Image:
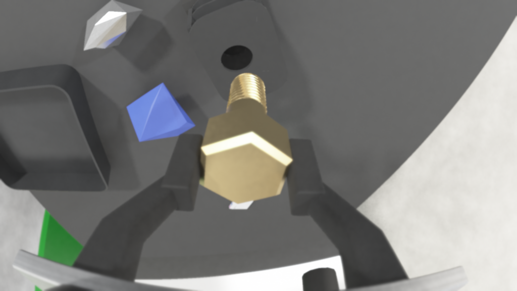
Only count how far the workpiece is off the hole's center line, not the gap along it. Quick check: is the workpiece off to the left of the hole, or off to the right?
It's off to the right.
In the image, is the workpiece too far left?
No
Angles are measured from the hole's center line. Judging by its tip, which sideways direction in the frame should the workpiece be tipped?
Left
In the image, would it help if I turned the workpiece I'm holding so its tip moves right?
No
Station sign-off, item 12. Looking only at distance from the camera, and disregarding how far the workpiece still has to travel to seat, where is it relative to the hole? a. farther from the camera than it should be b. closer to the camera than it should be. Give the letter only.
a
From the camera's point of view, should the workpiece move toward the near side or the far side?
Toward the near side.
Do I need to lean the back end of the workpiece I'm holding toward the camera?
No.
